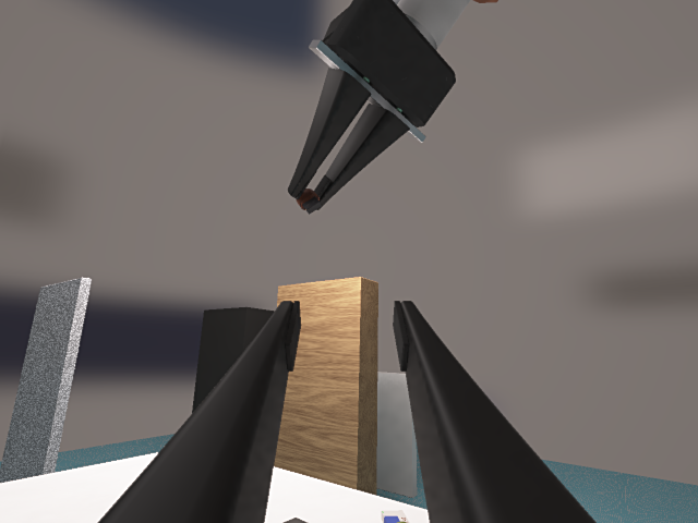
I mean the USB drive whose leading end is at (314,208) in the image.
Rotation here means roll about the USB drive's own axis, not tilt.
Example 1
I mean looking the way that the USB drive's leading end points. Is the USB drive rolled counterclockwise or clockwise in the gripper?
Counterclockwise
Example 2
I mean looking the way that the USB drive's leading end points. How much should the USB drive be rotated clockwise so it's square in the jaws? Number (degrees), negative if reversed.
26
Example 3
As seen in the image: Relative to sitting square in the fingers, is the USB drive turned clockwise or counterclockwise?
Clockwise
